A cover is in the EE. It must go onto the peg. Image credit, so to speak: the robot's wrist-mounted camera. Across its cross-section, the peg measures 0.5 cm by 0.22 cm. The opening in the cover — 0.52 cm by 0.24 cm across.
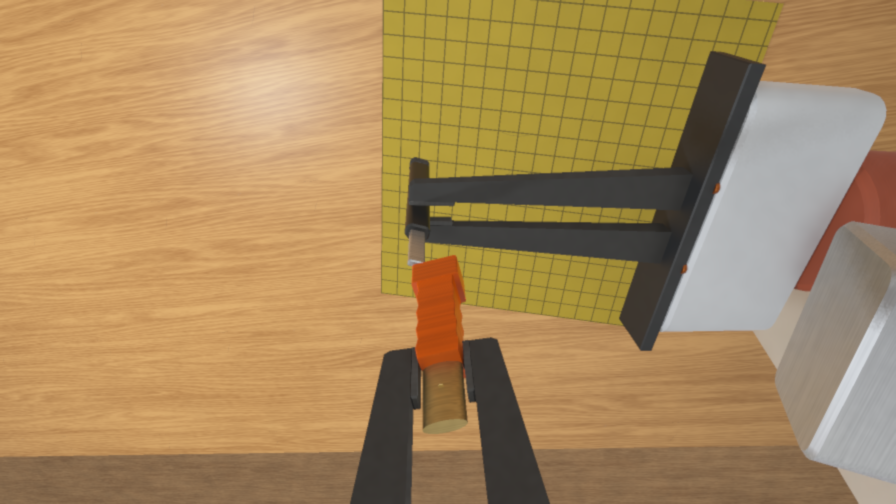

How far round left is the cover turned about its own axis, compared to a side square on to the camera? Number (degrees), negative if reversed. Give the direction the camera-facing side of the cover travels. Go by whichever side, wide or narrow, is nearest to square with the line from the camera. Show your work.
Across its leading end, its midline runs from x=416, y=278 to x=460, y=268
Square to the camera, that would run from x=415, y=274 to x=460, y=272
So it's rolled about 13° left
Final answer: 13
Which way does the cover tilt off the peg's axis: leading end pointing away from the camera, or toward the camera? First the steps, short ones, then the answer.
If it were straight, the cover would be seen about 32° from end-on
It's seen about 35° from end-on
Its tail end leans 35 - 32 = 3° away from the camera, so its leading end points toward the camera
Final answer: toward
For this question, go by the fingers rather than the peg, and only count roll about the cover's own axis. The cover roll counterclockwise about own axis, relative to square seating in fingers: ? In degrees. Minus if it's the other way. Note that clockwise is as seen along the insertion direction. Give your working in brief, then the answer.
Across its leading end, its midline runs from x=416, y=278 to x=460, y=268
Square in the fingers, that would run from x=415, y=276 to x=460, y=270
So it's rolled about 7° counterclockwise
Final answer: 7
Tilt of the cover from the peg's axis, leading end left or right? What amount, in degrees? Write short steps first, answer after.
Leading end at x=438, y=273
50 mm back along its center line: x=444, y=410
If it were straight, that would be at x=443, y=404
The difference has a component of 0.9 px right
At about 4.86 px/mm, that's 0.9 / 4.86 = 0.2 mm
Its tail end leans asin(0.2 / 50) = 0° that way
Final answer: 0 deg
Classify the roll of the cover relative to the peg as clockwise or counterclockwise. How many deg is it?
counterclockwise, 30 deg
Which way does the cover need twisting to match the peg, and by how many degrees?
Clockwise, 30°
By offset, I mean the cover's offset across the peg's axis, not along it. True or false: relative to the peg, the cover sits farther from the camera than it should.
True
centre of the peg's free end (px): x=416, y=264
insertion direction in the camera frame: [-0.04, -0.50, 0.87]
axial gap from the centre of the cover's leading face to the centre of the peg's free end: 1.0 mm
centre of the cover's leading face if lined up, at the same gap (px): x=416, y=266
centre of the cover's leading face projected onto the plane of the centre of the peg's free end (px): x=438, y=271
